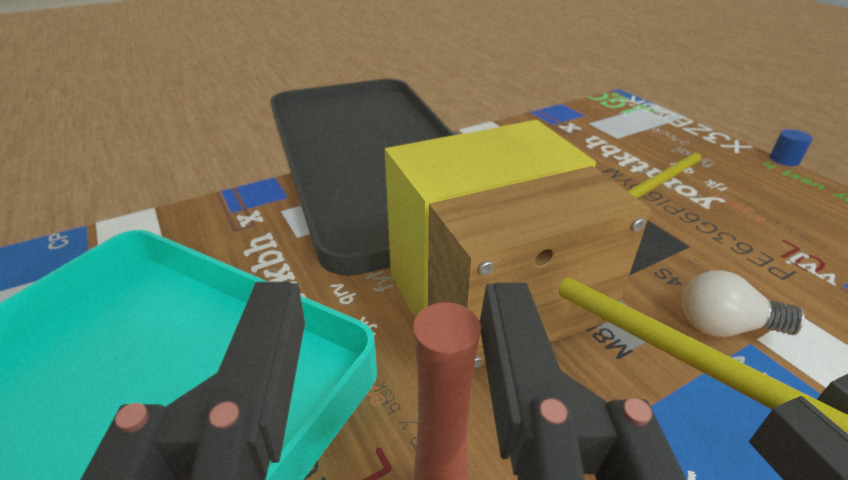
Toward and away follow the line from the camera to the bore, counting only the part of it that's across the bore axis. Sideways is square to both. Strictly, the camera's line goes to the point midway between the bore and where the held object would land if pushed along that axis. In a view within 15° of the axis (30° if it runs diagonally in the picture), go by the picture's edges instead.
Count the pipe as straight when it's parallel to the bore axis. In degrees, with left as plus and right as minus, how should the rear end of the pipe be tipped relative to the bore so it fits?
+17°

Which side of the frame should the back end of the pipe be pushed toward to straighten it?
Left

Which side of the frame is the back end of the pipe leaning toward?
Right

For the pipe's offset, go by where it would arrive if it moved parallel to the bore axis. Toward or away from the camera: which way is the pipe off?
Away from the camera

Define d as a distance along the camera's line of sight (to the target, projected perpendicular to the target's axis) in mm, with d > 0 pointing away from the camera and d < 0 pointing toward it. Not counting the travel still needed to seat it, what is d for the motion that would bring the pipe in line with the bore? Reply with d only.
-2.2

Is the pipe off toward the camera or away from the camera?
away from the camera

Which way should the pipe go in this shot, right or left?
It should go right.

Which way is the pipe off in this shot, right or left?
It's off to the left.

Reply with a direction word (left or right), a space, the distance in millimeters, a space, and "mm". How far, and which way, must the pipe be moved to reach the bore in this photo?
right 1.5 mm
